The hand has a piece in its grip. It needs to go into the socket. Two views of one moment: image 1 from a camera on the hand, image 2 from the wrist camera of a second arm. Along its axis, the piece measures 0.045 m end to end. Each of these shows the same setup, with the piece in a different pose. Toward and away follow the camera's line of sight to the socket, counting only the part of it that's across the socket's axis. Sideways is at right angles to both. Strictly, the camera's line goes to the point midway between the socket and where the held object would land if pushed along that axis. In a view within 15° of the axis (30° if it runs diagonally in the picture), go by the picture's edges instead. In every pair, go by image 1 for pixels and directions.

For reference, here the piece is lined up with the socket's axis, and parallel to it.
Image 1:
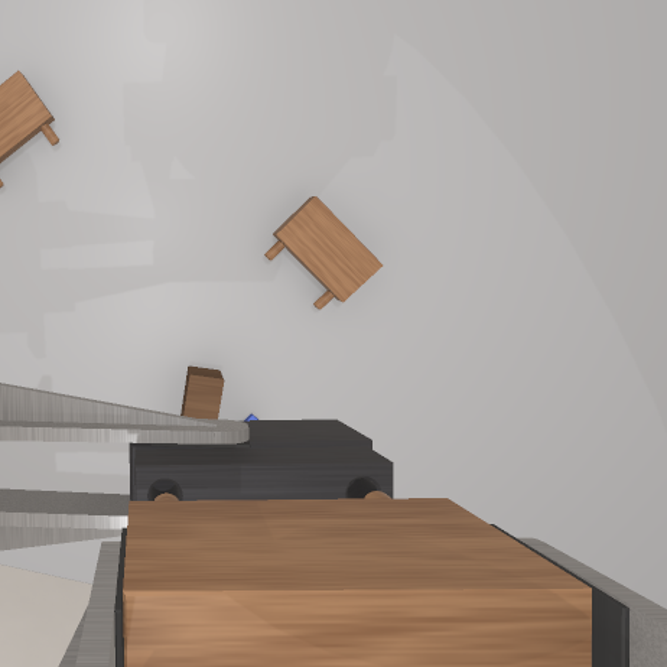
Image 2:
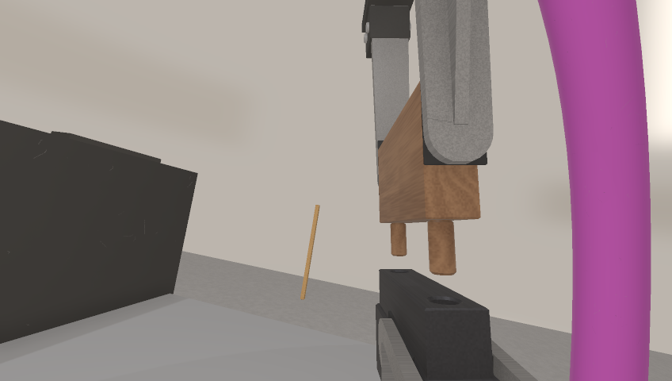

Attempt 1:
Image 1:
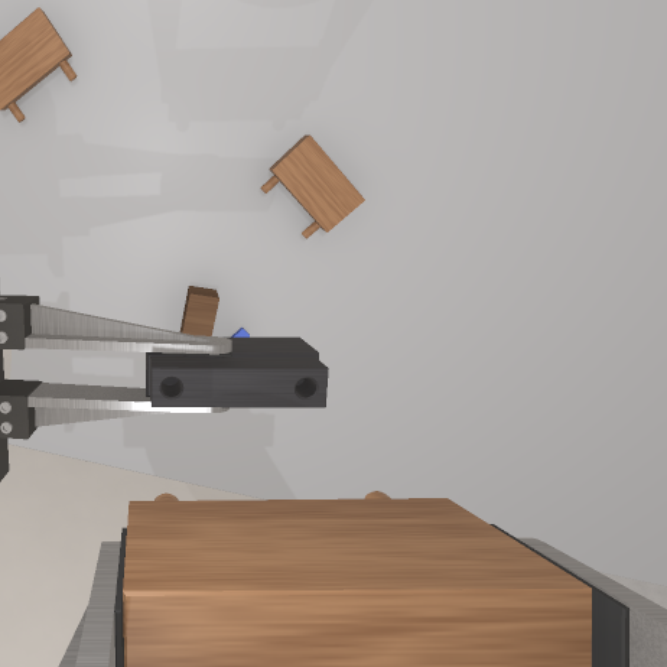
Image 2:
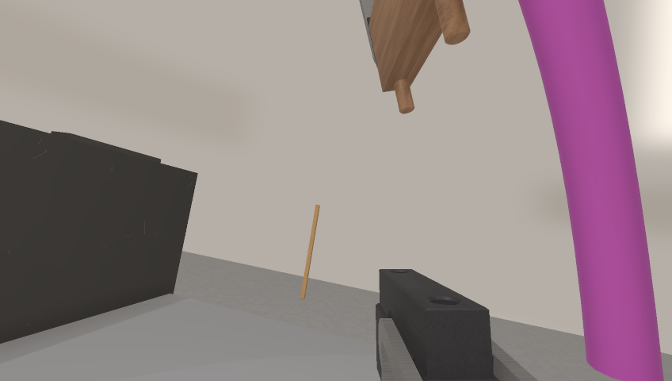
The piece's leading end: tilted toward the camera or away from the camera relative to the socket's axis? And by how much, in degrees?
away, 9 degrees
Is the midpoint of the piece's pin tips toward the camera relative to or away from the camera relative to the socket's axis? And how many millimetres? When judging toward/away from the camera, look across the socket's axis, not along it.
away, 2.0 mm
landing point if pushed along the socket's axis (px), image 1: (224, 401)
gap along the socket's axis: 64.0 mm

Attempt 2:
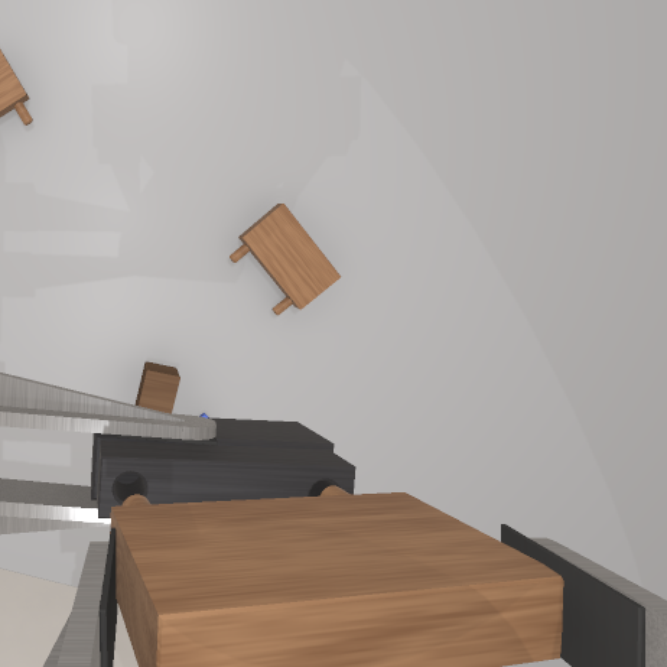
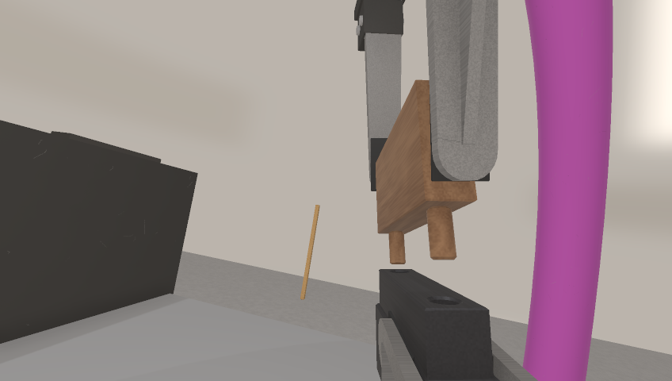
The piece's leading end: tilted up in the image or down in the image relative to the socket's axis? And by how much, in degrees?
up, 1 degree
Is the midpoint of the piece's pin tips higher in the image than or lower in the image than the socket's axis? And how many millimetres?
0.0 mm
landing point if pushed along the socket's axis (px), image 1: (229, 492)
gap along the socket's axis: 6.1 mm

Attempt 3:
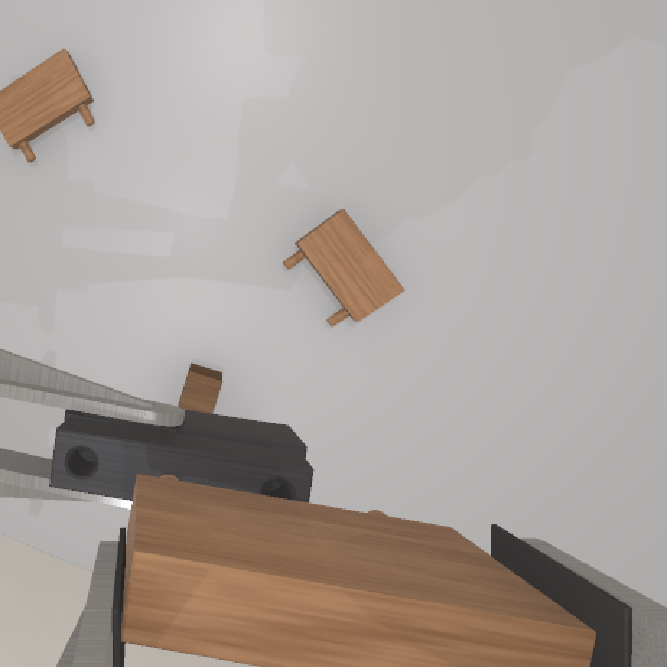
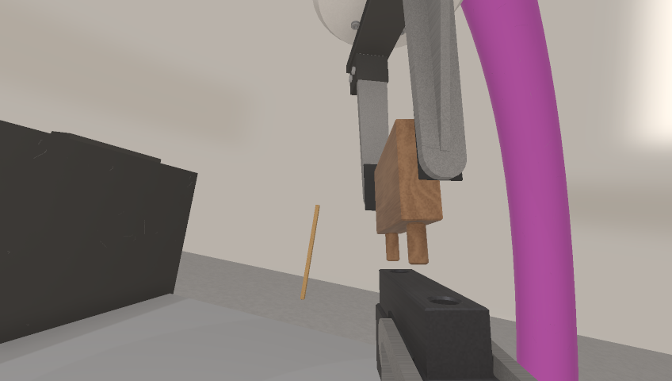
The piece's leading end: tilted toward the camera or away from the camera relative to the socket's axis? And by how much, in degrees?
toward, 1 degree
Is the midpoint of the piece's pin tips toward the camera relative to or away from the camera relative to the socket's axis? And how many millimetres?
away, 7.3 mm
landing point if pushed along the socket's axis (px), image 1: (267, 498)
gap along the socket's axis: 3.7 mm

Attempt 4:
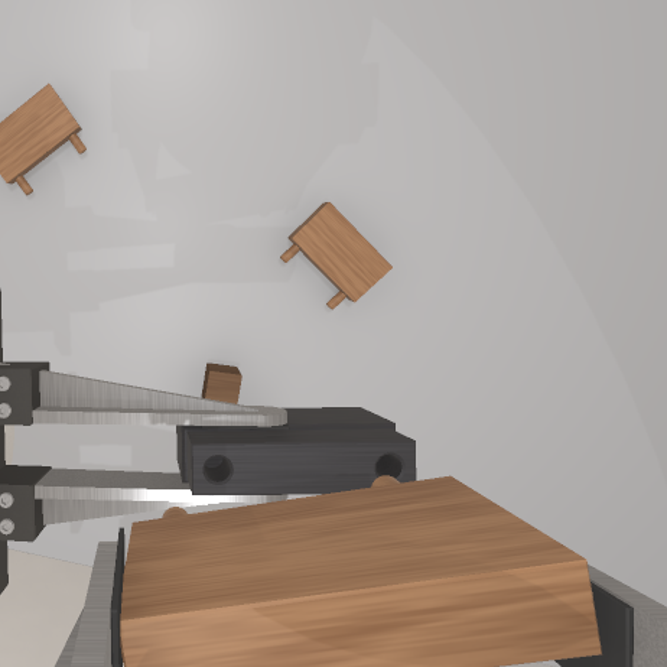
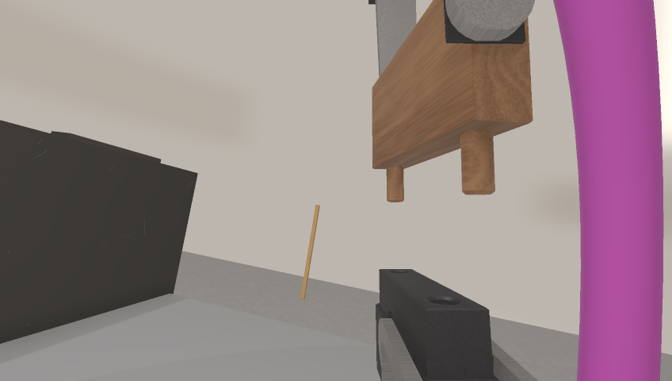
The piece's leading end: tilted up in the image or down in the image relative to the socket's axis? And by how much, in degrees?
0 degrees
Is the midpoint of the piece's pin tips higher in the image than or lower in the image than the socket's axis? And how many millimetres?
0.0 mm
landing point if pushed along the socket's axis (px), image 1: (253, 468)
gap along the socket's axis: 25.1 mm
